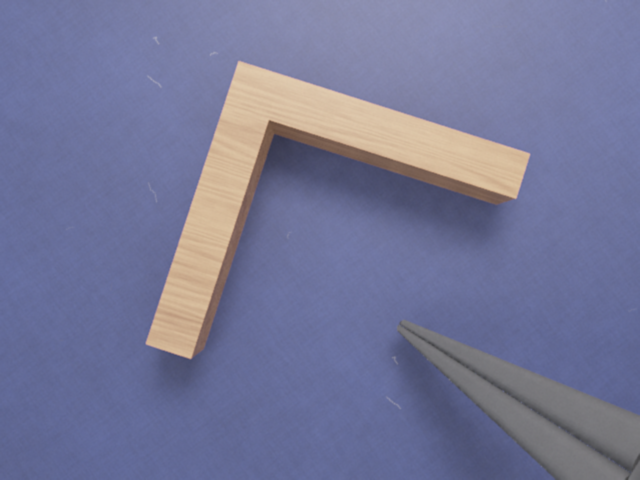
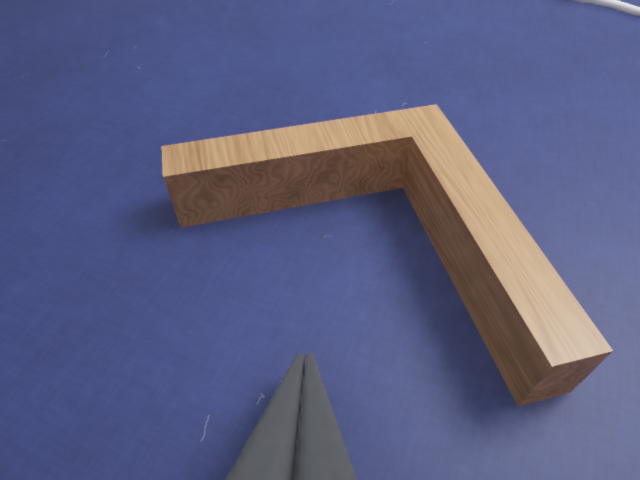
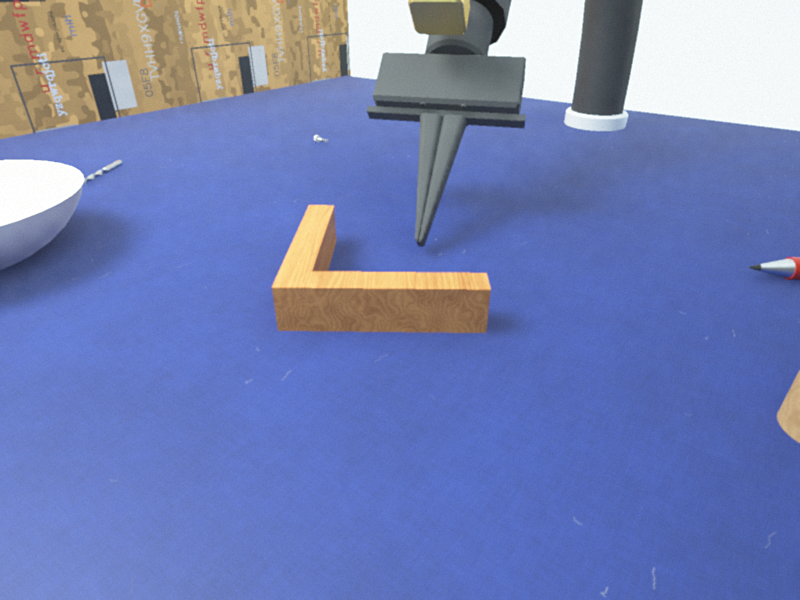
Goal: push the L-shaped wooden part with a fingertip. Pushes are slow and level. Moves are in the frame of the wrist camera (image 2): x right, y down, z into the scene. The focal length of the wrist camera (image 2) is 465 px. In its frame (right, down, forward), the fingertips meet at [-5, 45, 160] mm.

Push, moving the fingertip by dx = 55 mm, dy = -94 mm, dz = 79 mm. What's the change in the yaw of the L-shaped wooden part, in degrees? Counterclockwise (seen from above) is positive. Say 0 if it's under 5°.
0
